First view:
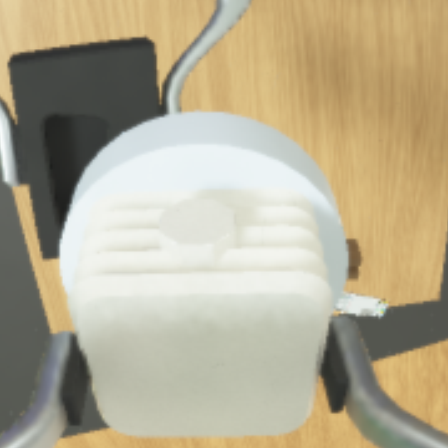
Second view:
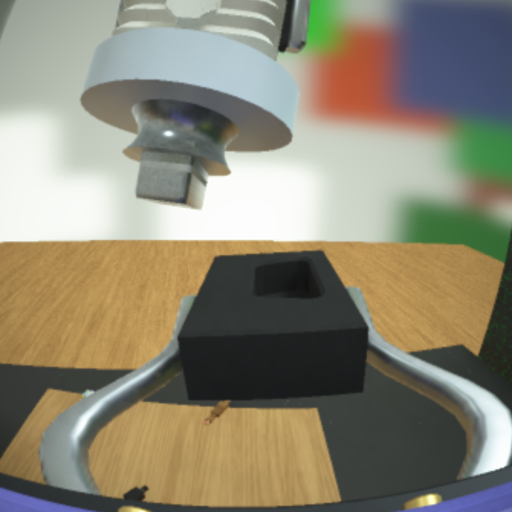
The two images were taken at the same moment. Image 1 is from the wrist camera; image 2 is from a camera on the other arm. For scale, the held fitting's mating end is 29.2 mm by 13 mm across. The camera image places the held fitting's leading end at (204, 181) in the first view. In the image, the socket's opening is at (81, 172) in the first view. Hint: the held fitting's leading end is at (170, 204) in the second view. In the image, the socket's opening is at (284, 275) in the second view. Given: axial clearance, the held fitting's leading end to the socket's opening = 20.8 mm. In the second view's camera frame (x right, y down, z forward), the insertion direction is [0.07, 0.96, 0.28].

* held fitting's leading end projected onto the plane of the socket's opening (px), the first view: (186, 152)
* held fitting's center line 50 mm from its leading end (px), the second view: (208, 28)
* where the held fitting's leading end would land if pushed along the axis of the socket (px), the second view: (179, 282)
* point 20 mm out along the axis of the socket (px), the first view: (85, 203)
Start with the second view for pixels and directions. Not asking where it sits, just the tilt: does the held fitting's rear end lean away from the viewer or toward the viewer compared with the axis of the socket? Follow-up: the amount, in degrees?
away, 10°
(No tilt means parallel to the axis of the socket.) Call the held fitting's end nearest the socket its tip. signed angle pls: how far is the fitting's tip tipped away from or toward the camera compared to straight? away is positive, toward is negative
-10°
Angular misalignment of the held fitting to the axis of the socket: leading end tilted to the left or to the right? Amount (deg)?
left, 15°
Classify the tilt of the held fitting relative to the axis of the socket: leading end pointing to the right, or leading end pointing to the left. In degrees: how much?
left, 15°
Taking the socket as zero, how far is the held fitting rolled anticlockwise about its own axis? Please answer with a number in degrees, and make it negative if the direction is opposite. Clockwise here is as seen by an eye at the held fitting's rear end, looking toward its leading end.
2
